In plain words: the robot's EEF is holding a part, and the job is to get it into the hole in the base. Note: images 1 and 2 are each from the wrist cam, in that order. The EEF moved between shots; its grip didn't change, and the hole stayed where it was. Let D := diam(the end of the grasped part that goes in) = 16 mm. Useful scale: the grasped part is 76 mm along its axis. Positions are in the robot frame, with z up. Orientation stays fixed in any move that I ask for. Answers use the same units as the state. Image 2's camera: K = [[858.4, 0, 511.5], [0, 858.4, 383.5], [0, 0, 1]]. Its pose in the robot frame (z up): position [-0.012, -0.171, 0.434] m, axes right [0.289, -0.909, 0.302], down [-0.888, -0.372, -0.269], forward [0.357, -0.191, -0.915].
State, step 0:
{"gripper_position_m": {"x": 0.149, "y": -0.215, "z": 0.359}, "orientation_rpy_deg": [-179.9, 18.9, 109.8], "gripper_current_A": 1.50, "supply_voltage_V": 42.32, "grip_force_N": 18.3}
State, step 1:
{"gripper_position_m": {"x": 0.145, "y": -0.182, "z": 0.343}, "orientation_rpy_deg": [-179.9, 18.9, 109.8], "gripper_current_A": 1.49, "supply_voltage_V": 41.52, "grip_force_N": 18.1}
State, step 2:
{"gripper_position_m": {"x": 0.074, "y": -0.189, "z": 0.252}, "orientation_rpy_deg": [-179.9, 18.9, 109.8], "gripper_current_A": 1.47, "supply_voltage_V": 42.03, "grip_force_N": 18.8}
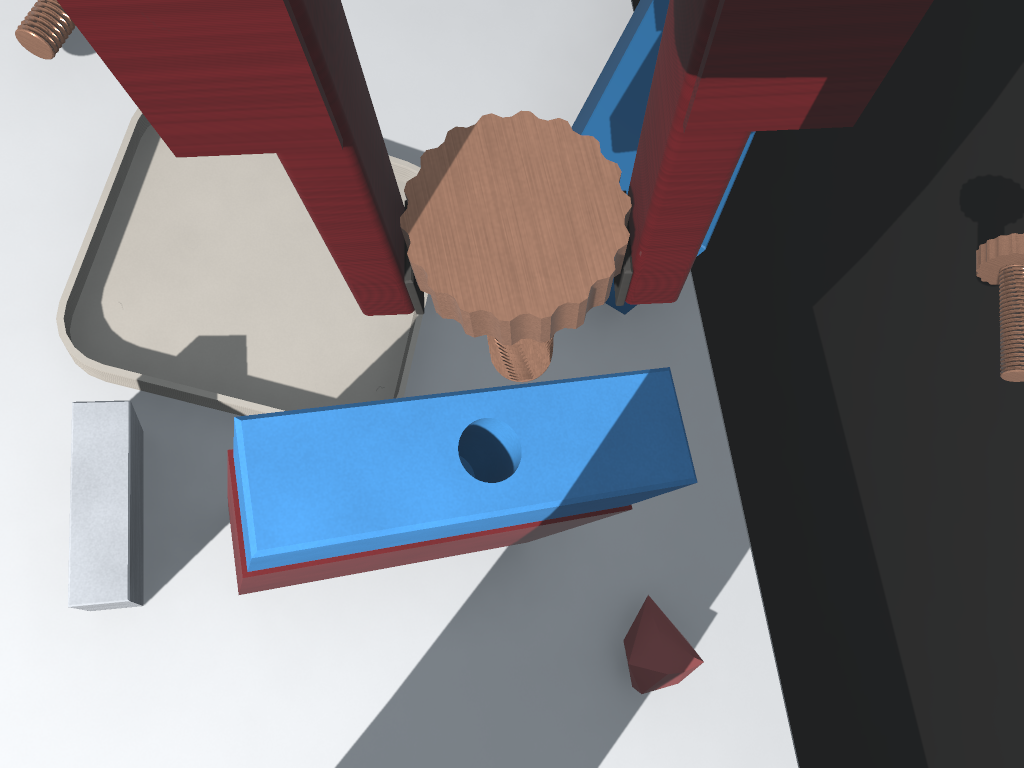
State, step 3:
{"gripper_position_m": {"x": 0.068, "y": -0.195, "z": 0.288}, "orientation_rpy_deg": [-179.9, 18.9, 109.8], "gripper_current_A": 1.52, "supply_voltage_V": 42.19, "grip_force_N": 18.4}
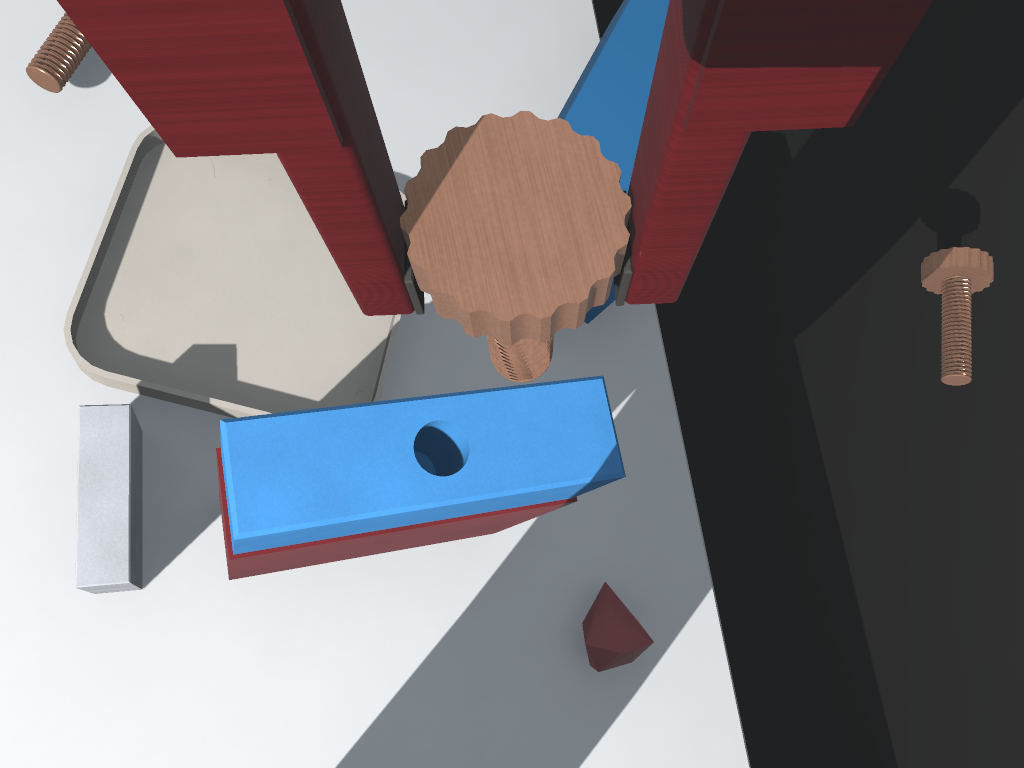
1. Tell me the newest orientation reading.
[-179.9, 18.9, 109.8]
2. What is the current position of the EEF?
{"x": 0.068, "y": -0.195, "z": 0.288}
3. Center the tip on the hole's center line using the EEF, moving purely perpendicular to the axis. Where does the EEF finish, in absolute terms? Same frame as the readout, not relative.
{"x": 0.050, "y": -0.190, "z": 0.288}
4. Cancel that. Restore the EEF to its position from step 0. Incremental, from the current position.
{"x": 0.081, "y": -0.020, "z": 0.071}
